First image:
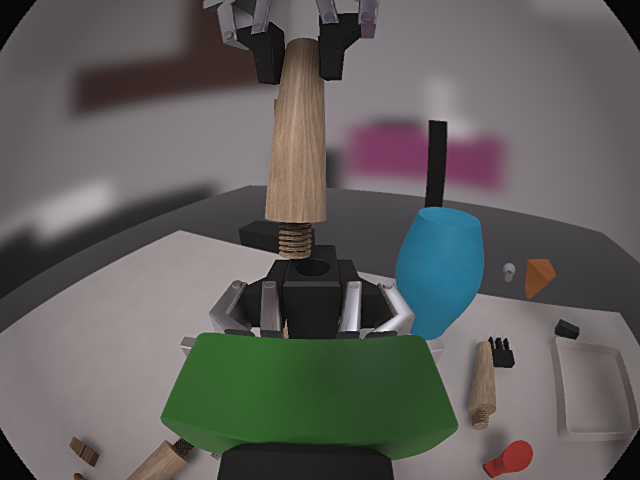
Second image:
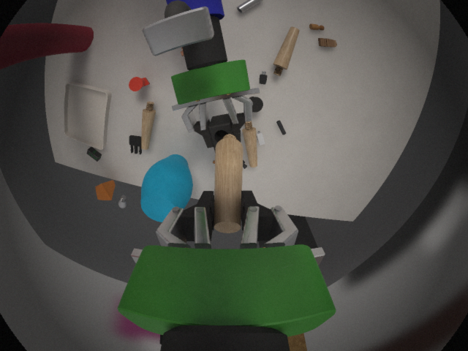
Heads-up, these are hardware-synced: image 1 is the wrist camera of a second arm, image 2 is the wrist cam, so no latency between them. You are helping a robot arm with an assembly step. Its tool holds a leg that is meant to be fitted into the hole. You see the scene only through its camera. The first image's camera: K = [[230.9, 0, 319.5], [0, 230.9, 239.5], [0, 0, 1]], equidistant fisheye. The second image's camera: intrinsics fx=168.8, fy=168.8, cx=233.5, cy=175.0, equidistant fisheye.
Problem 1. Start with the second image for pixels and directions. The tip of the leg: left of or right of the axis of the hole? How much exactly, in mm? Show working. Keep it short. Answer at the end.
Tip at [229, 139], hole at [221, 137]
Gap along the axis ≈ 4.9 mm
Pushed straight in, it lands at [229, 138]
Its miss has a component of 7.9 px right
Scale that way ≈ 0.87 px/mm
Offset = 7.9 / 0.87 = 9.1 mm
=> right, 9.1 mm

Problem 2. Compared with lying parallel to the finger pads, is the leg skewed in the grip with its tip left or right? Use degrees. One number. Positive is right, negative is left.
1

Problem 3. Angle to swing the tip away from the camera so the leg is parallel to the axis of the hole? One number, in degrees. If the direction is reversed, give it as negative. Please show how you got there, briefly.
If it were straight, the leg would be seen about 24° from end-on
It's seen about 34° from end-on
Its back end leans 34 - 24 = 10° farther from the camera, so its tip points closer to the camera
=> 10
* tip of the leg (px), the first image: [295, 254]
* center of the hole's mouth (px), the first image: [312, 266]
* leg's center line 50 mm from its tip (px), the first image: [298, 149]
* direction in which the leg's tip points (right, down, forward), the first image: [-0.04, 0.97, 0.23]
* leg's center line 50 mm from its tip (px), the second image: [228, 170]
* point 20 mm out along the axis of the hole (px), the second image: [220, 144]
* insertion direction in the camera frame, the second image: [-0.02, -0.58, 0.81]
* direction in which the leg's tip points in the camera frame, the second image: [-0.01, -0.72, 0.70]
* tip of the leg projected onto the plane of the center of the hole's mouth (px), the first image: [295, 263]

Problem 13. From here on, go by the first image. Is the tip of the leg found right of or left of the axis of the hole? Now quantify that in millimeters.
left, 8.4 mm
